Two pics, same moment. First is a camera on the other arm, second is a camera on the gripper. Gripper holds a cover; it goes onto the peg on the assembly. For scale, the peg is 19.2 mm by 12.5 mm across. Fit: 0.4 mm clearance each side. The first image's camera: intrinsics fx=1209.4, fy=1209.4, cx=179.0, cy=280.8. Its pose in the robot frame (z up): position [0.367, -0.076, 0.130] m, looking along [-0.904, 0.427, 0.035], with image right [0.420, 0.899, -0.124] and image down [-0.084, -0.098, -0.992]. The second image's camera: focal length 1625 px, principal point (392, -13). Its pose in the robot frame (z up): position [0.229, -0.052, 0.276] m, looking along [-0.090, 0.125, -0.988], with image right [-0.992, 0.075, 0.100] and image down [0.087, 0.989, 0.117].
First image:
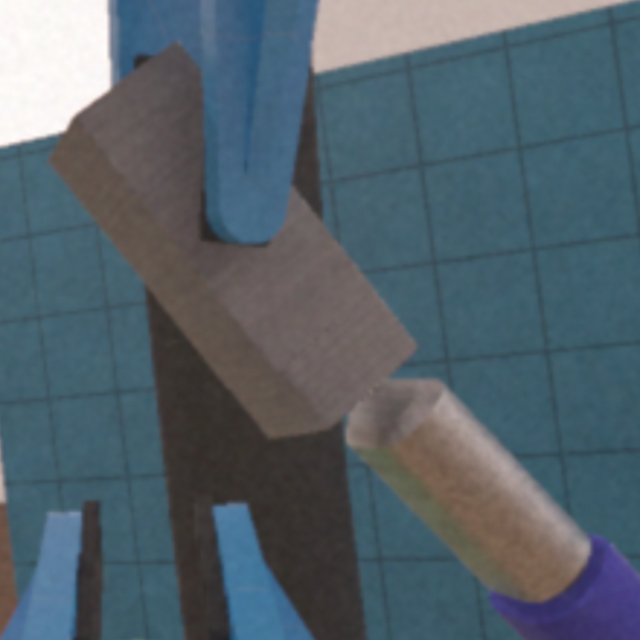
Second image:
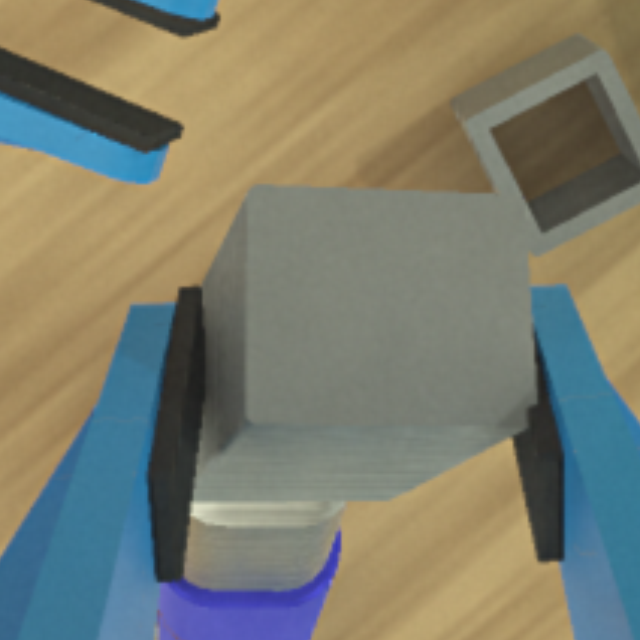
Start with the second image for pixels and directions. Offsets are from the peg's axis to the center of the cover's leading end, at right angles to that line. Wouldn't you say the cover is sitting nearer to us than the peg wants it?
No
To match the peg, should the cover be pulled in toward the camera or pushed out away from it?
Pulled in
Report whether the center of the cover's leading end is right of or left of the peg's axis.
Right
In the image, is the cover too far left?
No
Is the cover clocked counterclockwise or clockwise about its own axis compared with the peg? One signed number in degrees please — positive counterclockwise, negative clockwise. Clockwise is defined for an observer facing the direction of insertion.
2
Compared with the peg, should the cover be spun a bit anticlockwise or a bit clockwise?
clockwise
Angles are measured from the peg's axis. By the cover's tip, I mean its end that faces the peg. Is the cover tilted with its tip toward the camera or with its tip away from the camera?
It's tilted 7° with its tip away from the camera.
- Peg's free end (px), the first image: (383, 402)
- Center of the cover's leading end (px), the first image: (341, 395)
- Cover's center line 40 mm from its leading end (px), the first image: (154, 160)
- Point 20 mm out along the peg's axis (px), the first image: (281, 297)
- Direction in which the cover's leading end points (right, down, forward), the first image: [0.62, 0.78, 0.02]
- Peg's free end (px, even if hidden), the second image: (263, 459)
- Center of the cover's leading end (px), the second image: (281, 415)
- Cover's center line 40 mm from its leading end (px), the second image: (364, 331)
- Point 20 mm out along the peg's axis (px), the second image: (274, 396)
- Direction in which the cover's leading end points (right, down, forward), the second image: [-0.23, 0.40, 0.89]
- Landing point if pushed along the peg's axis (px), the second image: (278, 429)
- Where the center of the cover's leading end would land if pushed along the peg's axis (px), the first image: (363, 419)
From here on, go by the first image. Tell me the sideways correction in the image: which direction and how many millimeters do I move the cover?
Right, 3.4 mm
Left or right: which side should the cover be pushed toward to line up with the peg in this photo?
right
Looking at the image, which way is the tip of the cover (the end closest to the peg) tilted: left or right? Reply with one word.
left
